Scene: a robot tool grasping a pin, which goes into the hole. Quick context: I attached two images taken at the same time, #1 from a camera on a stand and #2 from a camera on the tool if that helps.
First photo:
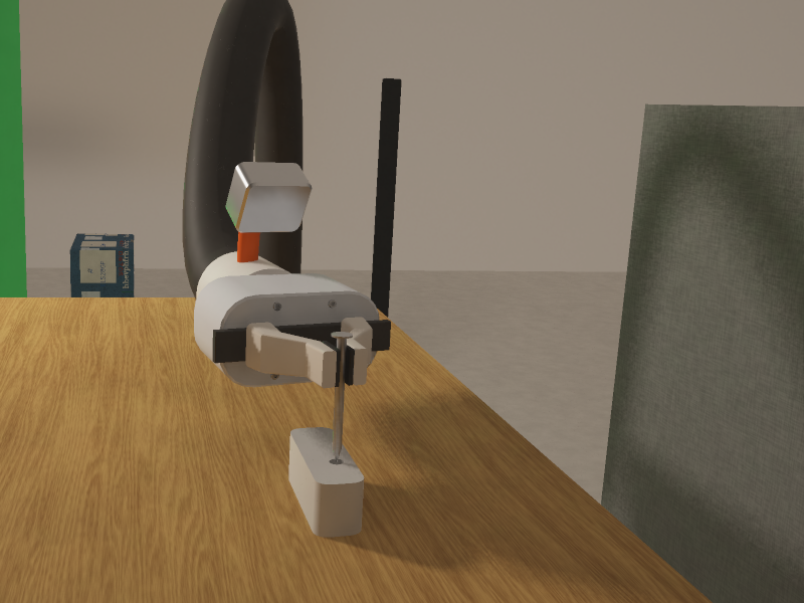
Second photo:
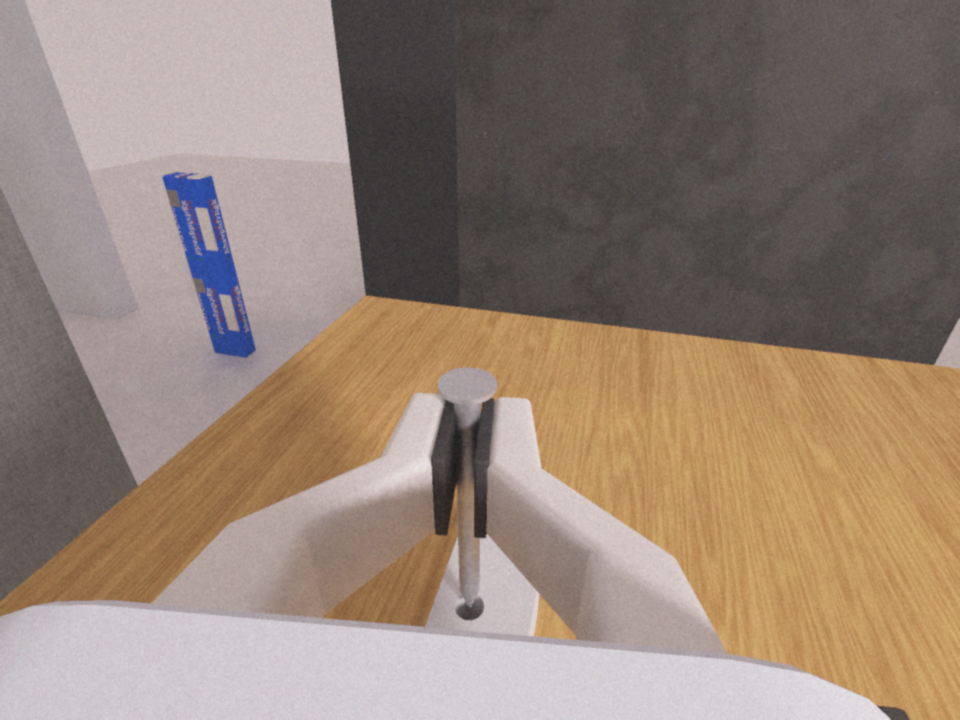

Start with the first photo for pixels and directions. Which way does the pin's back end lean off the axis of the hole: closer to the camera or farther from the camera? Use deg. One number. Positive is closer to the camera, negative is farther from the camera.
0
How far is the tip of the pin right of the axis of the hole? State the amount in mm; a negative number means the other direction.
-0.1
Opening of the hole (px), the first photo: [336, 461]
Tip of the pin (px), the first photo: [336, 461]
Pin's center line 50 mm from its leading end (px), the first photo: [340, 373]
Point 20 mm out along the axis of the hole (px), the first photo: [338, 426]
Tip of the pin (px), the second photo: [469, 606]
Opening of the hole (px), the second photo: [469, 606]
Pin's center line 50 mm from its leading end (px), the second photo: [468, 465]
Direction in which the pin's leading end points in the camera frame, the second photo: [0.00, 0.86, 0.51]
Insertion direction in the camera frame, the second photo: [0.00, 0.86, 0.51]
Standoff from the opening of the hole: 0.2 mm
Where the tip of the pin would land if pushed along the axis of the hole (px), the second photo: [469, 606]
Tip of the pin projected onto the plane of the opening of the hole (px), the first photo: [336, 461]
